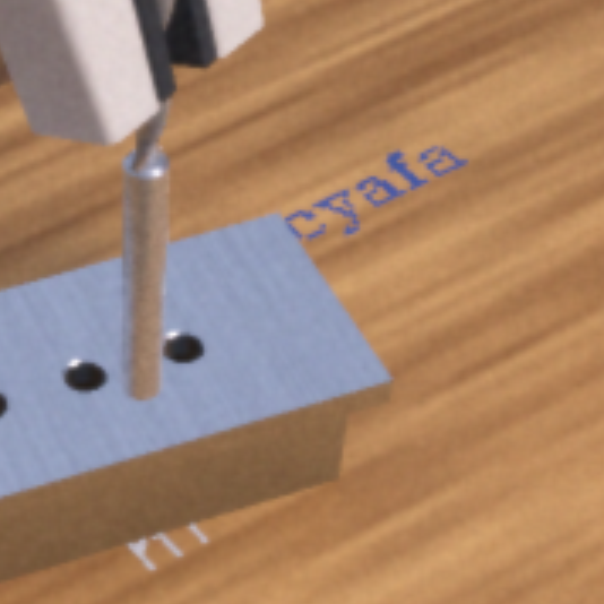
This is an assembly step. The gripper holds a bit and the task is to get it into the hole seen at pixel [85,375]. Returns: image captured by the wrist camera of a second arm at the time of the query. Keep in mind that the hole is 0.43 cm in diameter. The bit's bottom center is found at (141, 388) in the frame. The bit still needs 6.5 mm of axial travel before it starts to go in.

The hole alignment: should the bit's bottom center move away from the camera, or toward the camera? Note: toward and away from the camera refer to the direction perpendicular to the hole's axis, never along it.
away
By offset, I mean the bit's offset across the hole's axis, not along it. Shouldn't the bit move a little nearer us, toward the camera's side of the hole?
No
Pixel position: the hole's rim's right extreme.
(106, 375)
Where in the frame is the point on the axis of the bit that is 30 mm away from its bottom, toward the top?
(146, 137)
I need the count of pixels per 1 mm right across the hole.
9.6
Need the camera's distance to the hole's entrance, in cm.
21.6 cm
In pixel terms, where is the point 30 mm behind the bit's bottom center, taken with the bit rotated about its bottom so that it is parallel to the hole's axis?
(146, 137)
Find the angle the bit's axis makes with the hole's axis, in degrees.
0°
